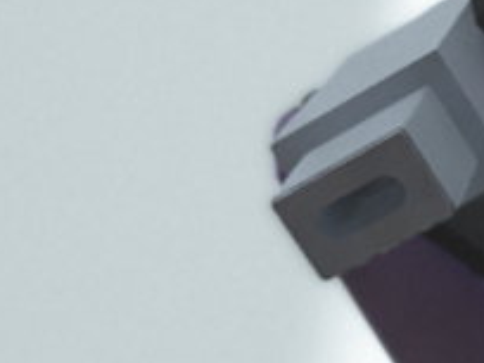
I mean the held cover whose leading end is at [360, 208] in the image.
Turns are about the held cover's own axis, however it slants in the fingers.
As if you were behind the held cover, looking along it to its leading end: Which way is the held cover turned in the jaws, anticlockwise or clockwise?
Anticlockwise
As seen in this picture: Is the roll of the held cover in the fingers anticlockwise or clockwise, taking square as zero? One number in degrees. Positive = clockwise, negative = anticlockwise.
+6
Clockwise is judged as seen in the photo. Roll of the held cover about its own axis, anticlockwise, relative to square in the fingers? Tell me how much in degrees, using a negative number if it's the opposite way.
-6
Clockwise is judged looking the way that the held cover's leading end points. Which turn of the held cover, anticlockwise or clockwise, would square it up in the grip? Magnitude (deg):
Clockwise, 6°
